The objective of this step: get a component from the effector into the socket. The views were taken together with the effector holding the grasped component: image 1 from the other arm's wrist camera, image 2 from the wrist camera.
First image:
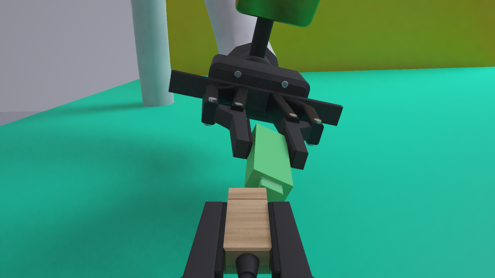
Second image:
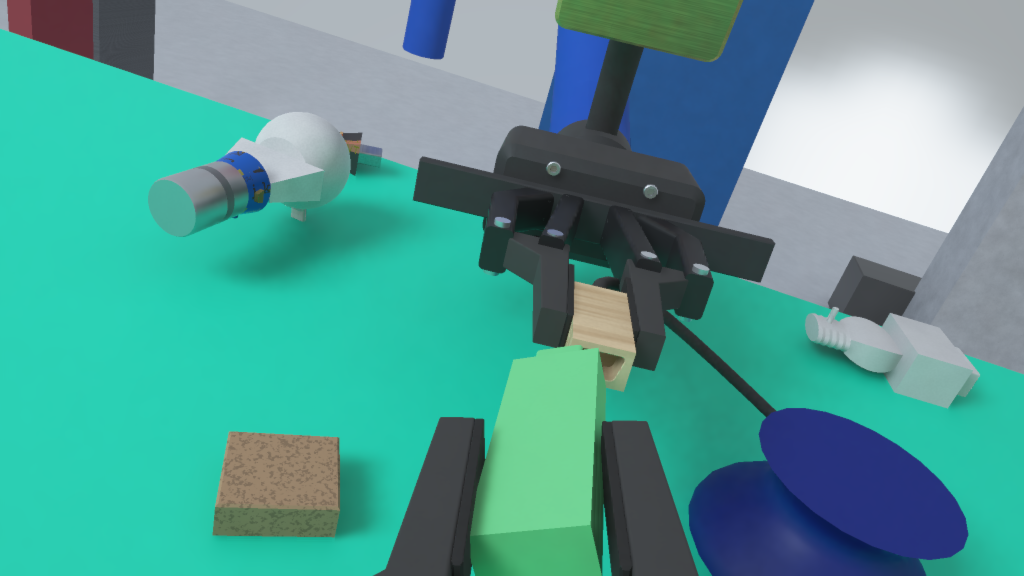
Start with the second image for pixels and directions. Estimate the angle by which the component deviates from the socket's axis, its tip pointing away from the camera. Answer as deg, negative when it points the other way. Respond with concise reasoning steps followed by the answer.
Tip at [561, 358]
50 mm back along its center line: [539, 513]
If it were straight, that would be at [553, 517]
The difference has a component of 2.8 px towards the camera
At about 5.56 px/mm, that's 2.8 / 5.56 = 0.5 mm
Its back end leans asin(0.5 / 50) = 1° that way, so its tip points away from the camera
Final answer: 1
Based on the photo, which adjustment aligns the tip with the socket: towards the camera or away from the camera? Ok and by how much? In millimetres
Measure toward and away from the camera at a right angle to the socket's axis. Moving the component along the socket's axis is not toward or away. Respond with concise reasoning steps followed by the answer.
The second image: tip at [561, 358], socket at [598, 365]
The first image: tip at [268, 194], socket at [247, 199]
Let g be the gap along the axis, d the offset away from the second image's camera, and s the offset to the right in the second image
s ≈ -7.7 mm
In the second image it looks -1.6 mm out along the axis: 0.47 g + 0.88 d + 0.05 s = -1.6
In the first image it looks 1.5 mm out along the axis: 0.53 g - 0.82 d + 0.21 s = 1.5
Solving: g = 2.1 mm, d = -2.5 mm
Final answer: away, 2.5 mm
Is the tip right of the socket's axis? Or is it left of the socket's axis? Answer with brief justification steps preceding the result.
Tip at [561, 358], socket at [598, 365]
Gap along the axis ≈ 2.0 mm
Pushed straight in, it lands at [561, 354]
Its miss has a component of 36.5 px left
Scale that way ≈ 4.73 px/mm
Offset = 36.5 / 4.73 = 7.7 mm
Final answer: left
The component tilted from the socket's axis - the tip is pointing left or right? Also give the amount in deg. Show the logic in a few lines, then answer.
Tip at [561, 358]
50 mm back along its center line: [539, 513]
If it were straight, that would be at [553, 517]
The difference has a component of 14.7 px left
At about 6.85 px/mm, that's 14.7 / 6.85 = 2.1 mm
Its back end leans asin(2.1 / 50) = 2° that way, so its tip points right
Final answer: right, 2°
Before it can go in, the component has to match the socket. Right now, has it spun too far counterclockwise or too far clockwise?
counterclockwise
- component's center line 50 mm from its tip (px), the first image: [267, 143]
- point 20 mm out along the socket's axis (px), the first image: [247, 173]
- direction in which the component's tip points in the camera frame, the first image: [-0.04, 0.38, -0.92]
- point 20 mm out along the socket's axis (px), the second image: [601, 415]
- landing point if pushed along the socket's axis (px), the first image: [269, 197]
